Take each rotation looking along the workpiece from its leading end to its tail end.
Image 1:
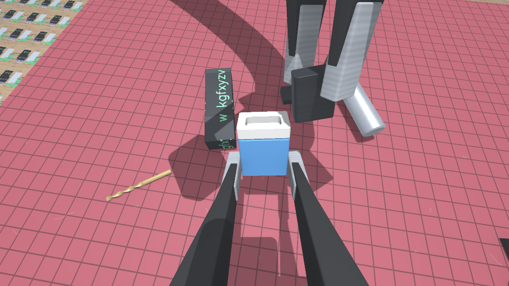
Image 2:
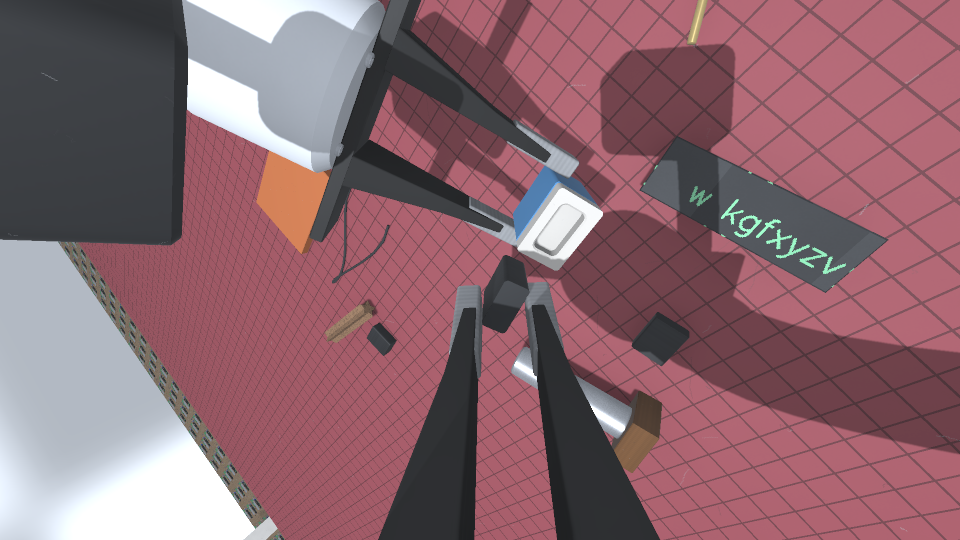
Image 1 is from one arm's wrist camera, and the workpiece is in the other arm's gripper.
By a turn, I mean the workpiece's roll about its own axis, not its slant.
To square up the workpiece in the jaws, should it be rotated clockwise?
Yes
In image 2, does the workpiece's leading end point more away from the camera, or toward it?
Away
